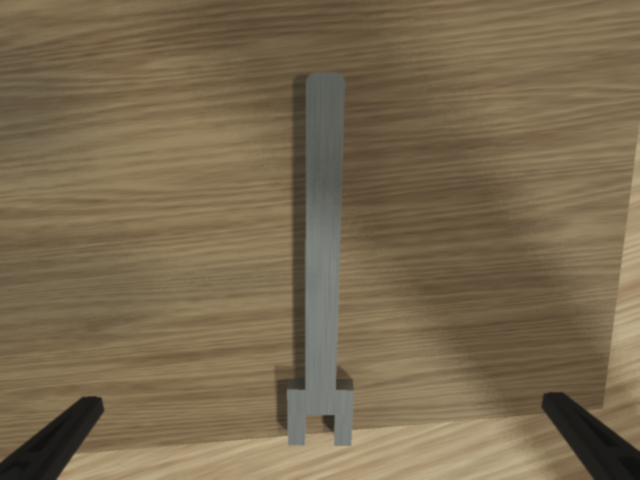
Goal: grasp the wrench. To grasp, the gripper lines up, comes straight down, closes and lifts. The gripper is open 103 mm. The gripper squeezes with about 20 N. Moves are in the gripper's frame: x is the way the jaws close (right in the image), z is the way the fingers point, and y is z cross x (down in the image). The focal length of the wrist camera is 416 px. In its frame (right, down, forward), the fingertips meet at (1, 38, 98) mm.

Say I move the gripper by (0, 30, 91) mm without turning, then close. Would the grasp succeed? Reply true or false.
true

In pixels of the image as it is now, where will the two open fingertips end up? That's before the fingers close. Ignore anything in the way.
(210, 323) and (432, 321)

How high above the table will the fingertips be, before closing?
3 mm
